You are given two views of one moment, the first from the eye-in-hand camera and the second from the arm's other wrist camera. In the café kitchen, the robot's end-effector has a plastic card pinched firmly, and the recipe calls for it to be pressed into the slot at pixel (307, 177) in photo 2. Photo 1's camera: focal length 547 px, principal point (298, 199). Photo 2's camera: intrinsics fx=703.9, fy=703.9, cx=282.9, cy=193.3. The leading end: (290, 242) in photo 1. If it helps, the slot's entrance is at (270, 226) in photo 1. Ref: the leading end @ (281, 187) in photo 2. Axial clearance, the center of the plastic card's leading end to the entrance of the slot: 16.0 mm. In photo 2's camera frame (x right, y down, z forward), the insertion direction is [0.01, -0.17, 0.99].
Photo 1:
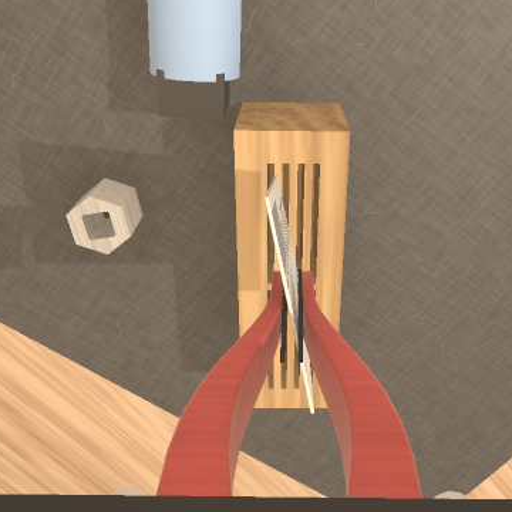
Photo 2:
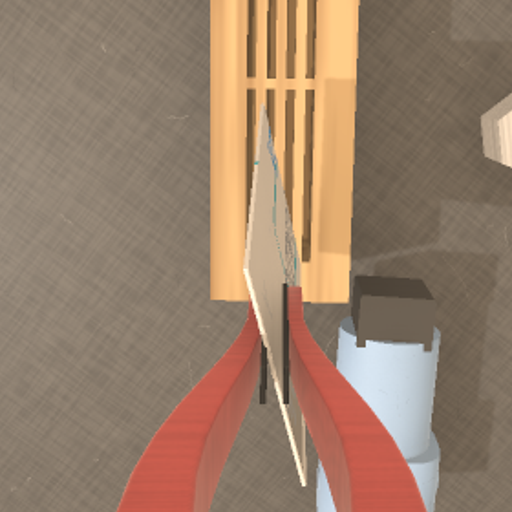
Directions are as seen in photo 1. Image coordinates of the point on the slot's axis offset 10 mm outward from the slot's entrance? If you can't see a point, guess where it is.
(270, 237)

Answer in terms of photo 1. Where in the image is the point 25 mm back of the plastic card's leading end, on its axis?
(290, 255)

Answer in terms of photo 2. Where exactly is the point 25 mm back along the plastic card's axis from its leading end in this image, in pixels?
(281, 228)

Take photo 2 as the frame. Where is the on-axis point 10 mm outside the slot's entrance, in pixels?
(308, 182)

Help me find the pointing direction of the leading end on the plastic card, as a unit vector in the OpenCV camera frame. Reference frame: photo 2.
[0.01, -0.45, 0.89]

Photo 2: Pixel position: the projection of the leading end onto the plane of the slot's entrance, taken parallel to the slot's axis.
(282, 179)

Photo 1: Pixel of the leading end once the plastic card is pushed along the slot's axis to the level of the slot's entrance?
(290, 224)

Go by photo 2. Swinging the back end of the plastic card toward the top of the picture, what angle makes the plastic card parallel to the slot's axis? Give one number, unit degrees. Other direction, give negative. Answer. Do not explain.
+17

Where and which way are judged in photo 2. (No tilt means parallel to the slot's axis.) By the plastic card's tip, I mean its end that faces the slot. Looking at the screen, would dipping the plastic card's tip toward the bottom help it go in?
Yes

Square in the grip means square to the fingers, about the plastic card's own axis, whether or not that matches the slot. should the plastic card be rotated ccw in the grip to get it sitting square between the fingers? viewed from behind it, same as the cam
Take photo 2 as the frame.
no

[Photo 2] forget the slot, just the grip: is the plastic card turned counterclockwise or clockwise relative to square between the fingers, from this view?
counterclockwise

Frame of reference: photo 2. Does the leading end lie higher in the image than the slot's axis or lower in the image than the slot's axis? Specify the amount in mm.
0.7 mm lower

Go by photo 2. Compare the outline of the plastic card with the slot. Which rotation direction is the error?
Counterclockwise

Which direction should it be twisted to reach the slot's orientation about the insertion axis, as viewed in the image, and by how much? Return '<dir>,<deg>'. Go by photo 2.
clockwise,12
